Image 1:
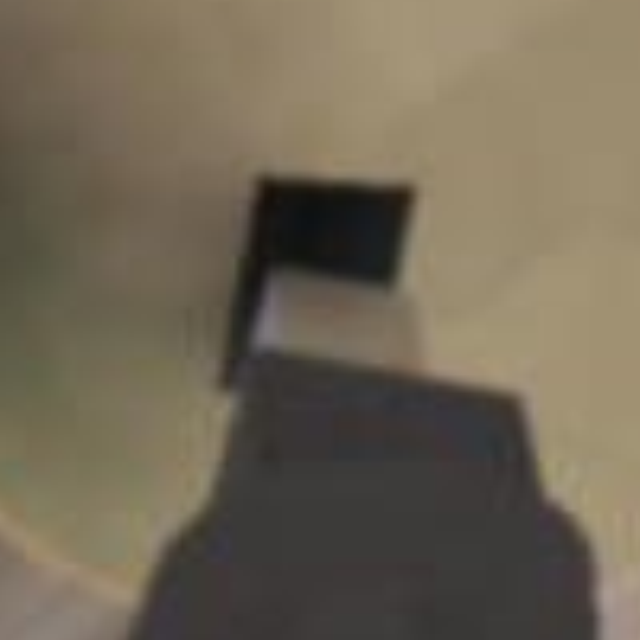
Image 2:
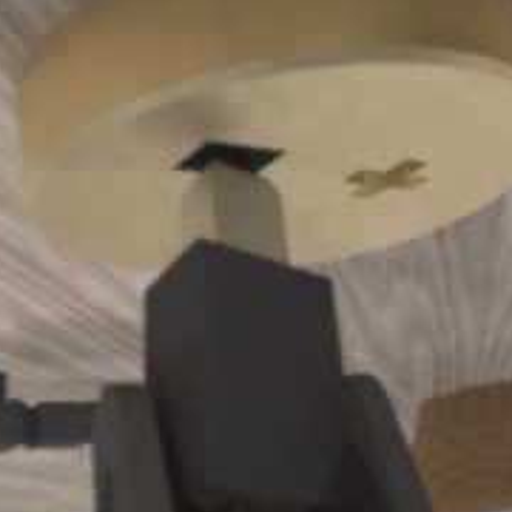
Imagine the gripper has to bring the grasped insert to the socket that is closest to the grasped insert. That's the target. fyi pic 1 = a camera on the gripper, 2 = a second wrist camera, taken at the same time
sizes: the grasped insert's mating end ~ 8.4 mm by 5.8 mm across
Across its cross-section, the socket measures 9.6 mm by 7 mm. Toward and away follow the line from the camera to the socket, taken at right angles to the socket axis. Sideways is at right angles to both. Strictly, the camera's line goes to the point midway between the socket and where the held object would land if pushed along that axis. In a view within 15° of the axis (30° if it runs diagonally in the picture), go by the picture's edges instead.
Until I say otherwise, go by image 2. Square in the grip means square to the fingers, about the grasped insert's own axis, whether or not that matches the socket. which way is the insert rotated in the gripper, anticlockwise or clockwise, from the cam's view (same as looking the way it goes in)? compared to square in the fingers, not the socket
clockwise
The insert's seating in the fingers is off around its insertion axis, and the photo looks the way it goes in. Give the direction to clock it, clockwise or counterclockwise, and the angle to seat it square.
counterclockwise, 18°
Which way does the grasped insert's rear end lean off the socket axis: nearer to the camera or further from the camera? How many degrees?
18° nearer
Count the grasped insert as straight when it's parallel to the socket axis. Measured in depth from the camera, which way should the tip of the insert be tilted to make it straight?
Toward the camera
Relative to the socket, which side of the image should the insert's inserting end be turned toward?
Left
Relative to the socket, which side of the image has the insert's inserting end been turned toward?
Right
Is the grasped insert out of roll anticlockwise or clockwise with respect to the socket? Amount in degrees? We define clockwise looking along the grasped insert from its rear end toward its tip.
2° clockwise
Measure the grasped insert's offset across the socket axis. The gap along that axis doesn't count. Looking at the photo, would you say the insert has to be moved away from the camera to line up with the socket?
Yes
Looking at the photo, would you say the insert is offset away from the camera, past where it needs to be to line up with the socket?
No
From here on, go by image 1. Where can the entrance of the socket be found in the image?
x=317, y=289
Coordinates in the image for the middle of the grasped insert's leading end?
x=314, y=342
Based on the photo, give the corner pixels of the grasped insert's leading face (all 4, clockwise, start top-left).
x=281, y=267, x=388, y=288, x=346, y=414, x=242, y=395
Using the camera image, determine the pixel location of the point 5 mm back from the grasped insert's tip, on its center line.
x=323, y=414
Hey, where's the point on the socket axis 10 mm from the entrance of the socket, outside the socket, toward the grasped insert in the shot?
x=402, y=389
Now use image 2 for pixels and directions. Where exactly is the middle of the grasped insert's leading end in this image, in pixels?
x=228, y=182
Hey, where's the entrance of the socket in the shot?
x=229, y=160
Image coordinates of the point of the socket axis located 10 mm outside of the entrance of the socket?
x=242, y=253
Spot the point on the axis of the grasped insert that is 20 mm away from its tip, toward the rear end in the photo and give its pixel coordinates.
x=243, y=358
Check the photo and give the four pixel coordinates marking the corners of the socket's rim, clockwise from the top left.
x=173, y=169, x=208, y=141, x=286, y=151, x=249, y=177
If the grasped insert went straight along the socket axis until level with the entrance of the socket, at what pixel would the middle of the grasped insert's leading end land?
x=224, y=155
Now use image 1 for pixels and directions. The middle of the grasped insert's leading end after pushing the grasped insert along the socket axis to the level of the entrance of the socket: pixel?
x=292, y=315
